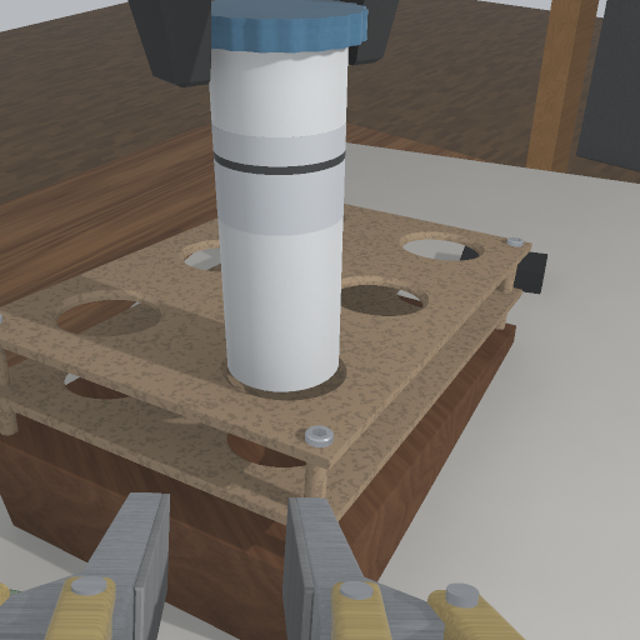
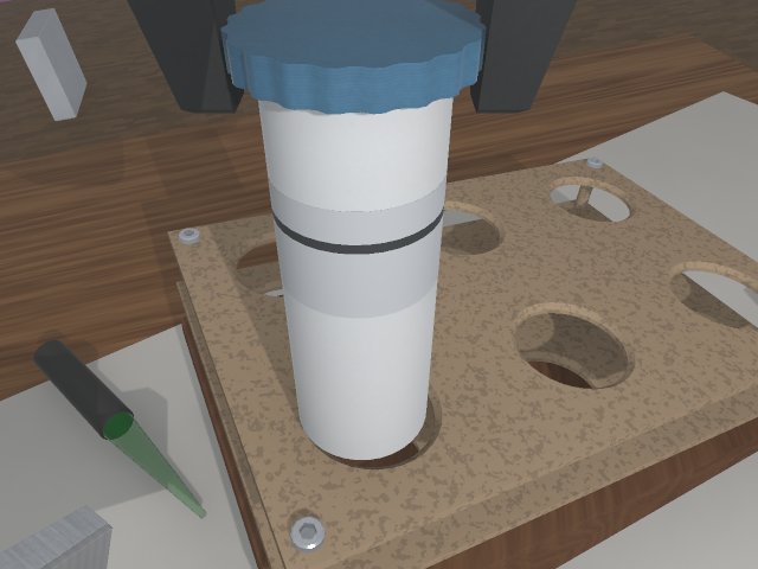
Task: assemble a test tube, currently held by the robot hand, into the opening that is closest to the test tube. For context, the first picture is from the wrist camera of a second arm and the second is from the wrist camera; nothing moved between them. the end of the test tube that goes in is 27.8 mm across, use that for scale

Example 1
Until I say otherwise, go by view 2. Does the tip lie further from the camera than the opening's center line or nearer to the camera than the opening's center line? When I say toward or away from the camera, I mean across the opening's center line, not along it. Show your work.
View 2: tip at (362,407), opening at (371,407)
View 1: tip at (283,364), opening at (284,367)
Let g be the gap along the axis, d the offset away from view 2's camera, and s the offset to the right in view 2
s ≈ -1.9 mm
In view 2 it looks -0.3 mm out along the axis: 0.64 g + 0.77 d + 0.01 s = -0.3
In view 1 it looks 0.9 mm out along the axis: 0.88 g + 0.41 d + 0.25 s = 0.9
Solving: g = 2.8 mm, d = -2.7 mm
=> Nearer
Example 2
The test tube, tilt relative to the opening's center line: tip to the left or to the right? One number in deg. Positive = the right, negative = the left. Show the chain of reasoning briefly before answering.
Tip at (362,407)
50 mm back along its center line: (358,214)
If it were straight, that would be at (381,212)
The difference has a component of 22.5 px to the left
At about 6.02 px/mm, that's 22.5 / 6.02 = 3.7 mm
Its rear end leans asin(3.7 / 50) = 4° that way, so its tip points to the right
=> 4
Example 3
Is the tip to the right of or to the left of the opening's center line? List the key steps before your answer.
Tip at (362,407), opening at (371,407)
Gap along the axis ≈ 2.8 mm
Pushed straight in, it lands at (362,416)
Its miss has a component of 8.4 px to the left
Scale that way ≈ 4.47 px/mm
Offset = 8.4 / 4.47 = 1.9 mm
=> Left
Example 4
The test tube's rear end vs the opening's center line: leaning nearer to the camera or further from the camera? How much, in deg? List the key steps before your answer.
Tip at (362,407)
50 mm back along its center line: (358,214)
If it were straight, that would be at (381,212)
The difference has a component of 3.7 px nearer to the camera
At about 3.2 px/mm, that's 3.7 / 3.2 = 1.2 mm
Its rear end leans asin(1.2 / 50) = 1° that way, so its tip points further from the camera
=> Nearer, 1°
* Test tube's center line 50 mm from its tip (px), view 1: (279,165)
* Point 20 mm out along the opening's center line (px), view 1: (287,295)
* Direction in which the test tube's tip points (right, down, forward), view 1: [-0.01, 0.84, 0.54]
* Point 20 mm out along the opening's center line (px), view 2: (378,343)
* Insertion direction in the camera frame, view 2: [-0.08, 0.78, 0.62]
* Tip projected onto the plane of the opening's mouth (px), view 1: (282,373)
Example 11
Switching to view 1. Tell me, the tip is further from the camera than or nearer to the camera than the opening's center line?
Nearer
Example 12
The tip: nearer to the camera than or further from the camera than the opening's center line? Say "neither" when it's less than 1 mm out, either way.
Nearer
